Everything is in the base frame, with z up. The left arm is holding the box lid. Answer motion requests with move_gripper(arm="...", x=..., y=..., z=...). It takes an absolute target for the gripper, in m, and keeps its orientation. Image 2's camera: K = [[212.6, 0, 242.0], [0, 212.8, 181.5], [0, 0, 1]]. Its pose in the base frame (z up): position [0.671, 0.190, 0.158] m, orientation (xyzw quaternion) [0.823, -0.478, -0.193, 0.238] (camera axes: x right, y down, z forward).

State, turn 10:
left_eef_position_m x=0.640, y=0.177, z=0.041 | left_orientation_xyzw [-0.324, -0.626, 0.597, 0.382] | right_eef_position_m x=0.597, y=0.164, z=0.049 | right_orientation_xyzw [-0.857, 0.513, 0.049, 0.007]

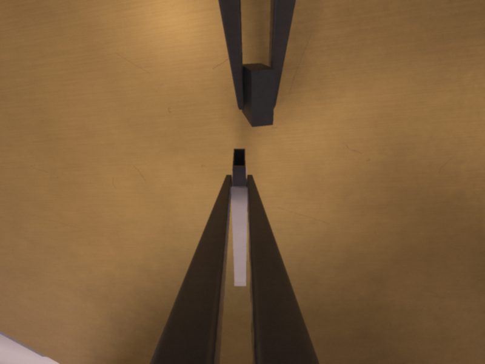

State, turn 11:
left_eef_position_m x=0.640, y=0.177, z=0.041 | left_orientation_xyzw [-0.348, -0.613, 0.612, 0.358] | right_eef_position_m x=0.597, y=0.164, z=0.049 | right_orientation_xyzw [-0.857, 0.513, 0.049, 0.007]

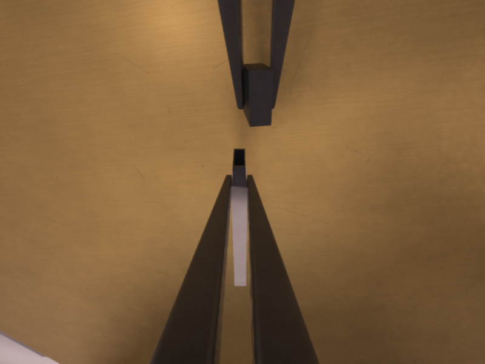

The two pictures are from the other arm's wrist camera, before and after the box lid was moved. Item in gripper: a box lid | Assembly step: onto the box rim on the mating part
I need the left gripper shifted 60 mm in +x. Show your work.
Now at x=0.640, y=0.177, z=0.041
Move by x=0.060, y=0.000, z=0.000
x: 0.640 + 0.060 = 0.700
y: 0.177 + 0.000 = 0.177
z: 0.041 + 0.000 = 0.041
Final answer: move_gripper(arm="left", x=0.700, y=0.177, z=0.041)
